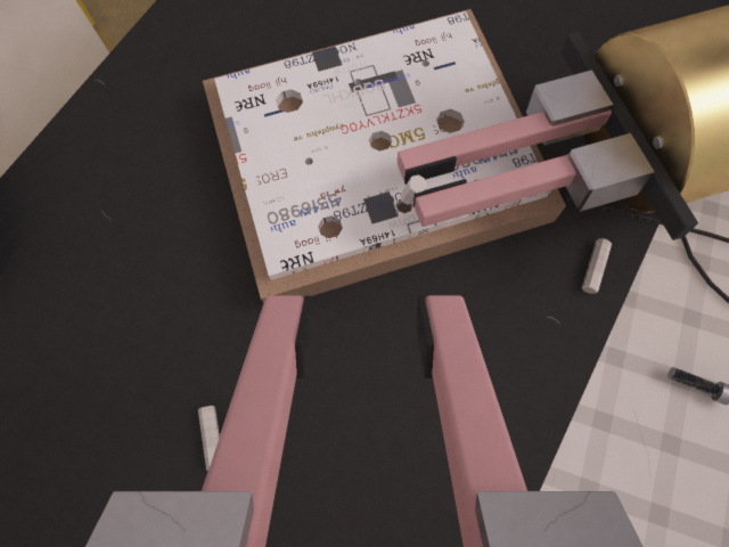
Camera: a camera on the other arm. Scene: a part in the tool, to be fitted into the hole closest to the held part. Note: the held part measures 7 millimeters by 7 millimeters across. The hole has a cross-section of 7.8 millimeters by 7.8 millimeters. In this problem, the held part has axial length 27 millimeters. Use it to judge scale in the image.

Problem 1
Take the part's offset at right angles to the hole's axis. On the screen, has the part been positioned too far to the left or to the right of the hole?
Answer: It has been positioned too far to the right.
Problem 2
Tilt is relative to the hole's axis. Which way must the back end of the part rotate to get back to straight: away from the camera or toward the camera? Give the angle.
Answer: Away from the camera, 15°
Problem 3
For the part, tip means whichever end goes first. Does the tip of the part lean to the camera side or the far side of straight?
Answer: It leans to the far side, by 15°.
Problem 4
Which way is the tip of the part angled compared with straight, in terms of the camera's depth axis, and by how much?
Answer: Away from the camera, 15°
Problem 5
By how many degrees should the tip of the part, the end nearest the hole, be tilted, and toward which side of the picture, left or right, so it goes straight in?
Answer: 6° to the right
